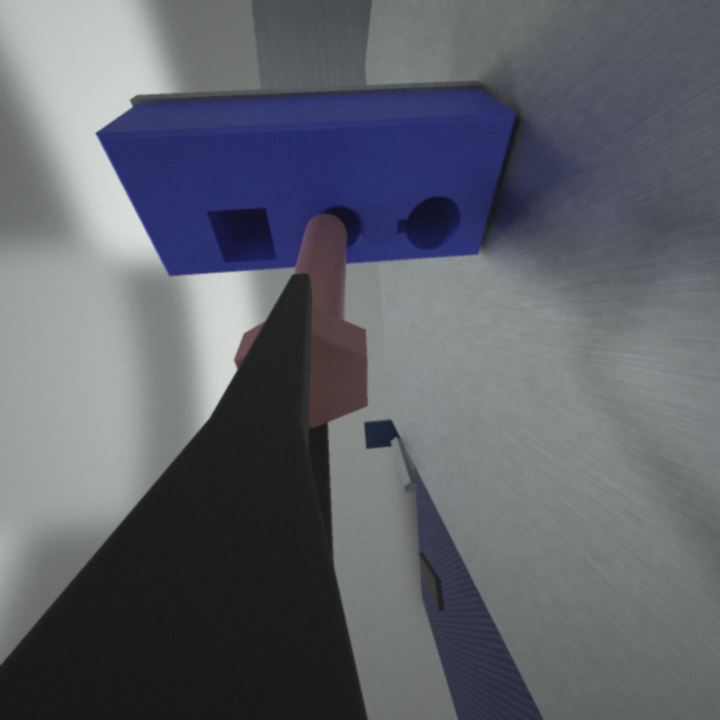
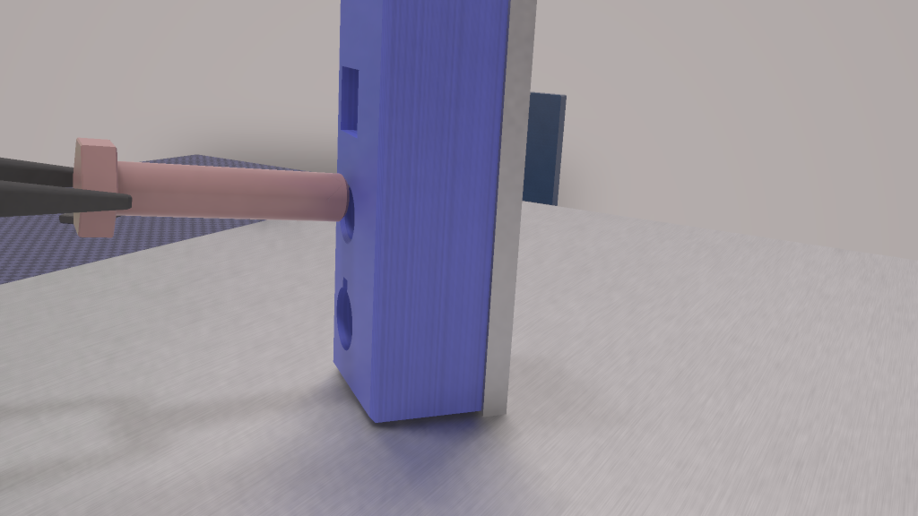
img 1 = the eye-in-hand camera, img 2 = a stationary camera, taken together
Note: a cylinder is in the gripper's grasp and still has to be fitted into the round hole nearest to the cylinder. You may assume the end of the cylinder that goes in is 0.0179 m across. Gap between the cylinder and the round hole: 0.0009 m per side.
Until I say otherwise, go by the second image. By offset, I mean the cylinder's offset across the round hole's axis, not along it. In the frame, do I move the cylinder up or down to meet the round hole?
down
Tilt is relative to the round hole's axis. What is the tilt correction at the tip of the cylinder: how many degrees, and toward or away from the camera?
7° toward the camera
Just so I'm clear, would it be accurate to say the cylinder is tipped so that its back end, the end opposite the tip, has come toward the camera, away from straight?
Yes
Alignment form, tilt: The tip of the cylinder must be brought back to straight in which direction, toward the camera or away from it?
The tip must be brought back 7° toward the camera.
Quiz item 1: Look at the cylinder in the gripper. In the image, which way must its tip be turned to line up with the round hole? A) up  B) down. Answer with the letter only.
A
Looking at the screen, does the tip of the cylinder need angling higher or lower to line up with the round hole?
Higher
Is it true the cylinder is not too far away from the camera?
Yes
